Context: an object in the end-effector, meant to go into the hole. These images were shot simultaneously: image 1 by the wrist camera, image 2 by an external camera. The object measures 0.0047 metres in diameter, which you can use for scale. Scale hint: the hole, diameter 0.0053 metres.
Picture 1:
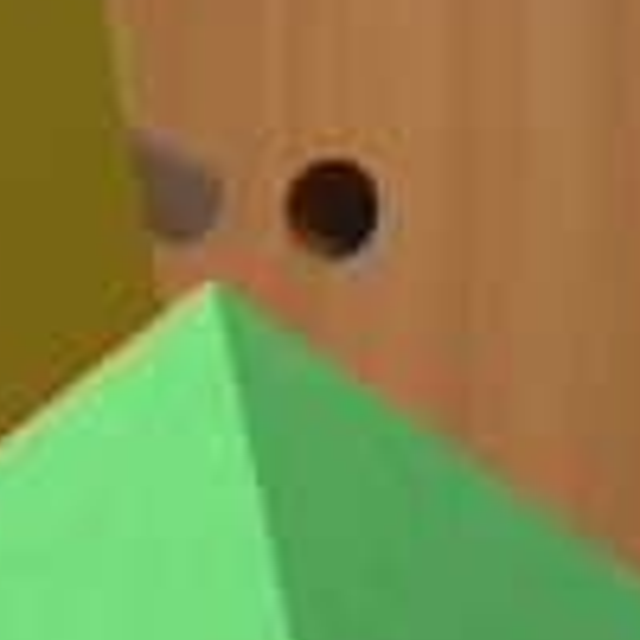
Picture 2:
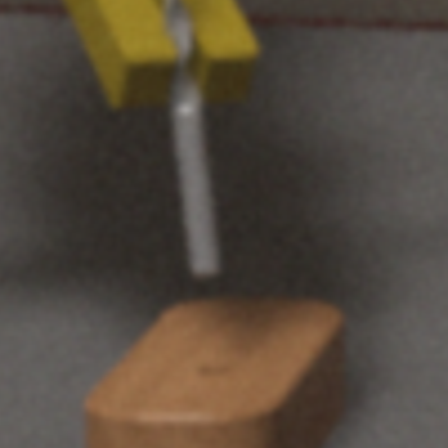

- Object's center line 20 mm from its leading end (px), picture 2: x=192, y=156
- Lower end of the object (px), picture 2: x=206, y=272
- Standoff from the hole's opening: 16.3 mm

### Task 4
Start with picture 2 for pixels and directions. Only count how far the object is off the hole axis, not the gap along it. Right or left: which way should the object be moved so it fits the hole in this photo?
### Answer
right

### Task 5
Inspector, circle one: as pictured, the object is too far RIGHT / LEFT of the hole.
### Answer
Left

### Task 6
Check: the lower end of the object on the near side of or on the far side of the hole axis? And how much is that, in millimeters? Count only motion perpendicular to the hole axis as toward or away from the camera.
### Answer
2.3 mm to the far side
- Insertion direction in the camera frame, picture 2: [0.00, 0.98, 0.21]

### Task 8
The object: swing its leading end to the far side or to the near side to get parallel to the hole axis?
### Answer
Near side

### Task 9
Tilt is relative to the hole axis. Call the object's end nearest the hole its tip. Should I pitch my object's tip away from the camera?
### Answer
No.
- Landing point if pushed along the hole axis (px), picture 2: x=209, y=367
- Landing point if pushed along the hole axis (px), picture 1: x=353, y=251
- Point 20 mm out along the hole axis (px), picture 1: x=116, y=139
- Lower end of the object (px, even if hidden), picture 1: x=182, y=198

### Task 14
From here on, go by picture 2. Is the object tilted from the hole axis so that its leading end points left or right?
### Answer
Right
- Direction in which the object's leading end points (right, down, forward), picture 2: [0.09, 0.97, 0.24]
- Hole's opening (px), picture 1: x=331, y=210
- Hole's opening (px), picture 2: x=213, y=370
